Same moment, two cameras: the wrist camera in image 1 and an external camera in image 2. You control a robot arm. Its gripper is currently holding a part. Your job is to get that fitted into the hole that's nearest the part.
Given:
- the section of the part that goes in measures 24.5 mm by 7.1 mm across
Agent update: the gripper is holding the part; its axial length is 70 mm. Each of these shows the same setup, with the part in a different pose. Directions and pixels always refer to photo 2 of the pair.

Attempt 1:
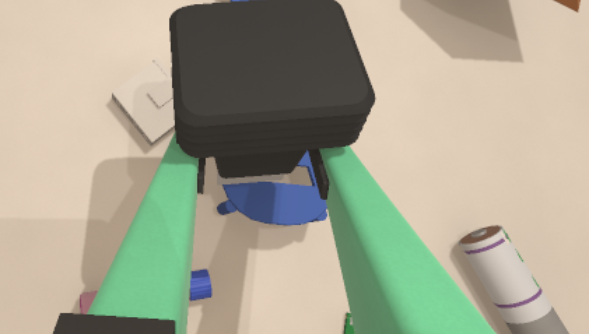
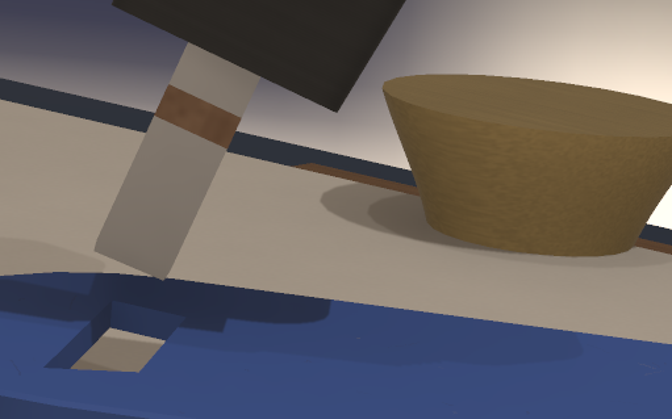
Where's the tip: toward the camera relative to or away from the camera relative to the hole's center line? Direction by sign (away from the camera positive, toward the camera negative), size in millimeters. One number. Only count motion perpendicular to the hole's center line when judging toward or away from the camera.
15.2

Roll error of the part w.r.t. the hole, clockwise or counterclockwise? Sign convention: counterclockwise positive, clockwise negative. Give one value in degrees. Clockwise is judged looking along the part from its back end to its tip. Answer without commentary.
8
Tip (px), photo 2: (134,256)
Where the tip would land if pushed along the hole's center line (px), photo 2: (131,296)
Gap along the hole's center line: 3.9 mm

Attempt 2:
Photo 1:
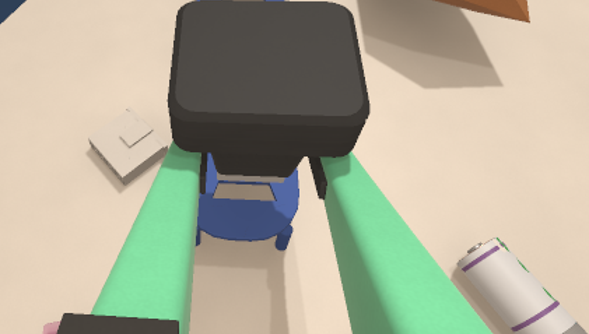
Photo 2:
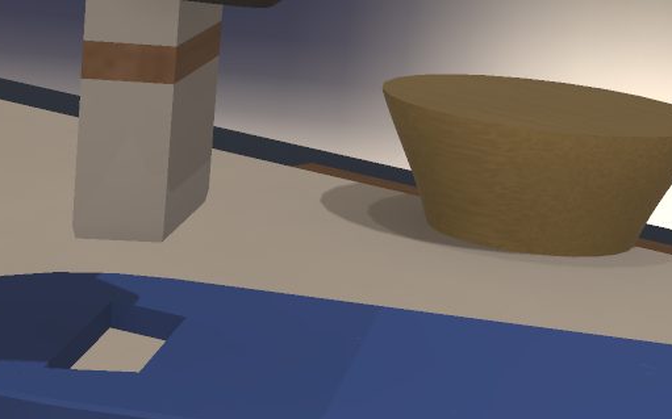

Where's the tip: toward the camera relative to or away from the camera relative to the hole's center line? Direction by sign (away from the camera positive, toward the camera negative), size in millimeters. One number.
-1.9

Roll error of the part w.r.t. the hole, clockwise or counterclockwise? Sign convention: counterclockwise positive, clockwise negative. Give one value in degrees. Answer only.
0
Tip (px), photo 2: (146,216)
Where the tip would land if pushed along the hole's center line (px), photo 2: (136,344)
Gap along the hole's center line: 11.5 mm
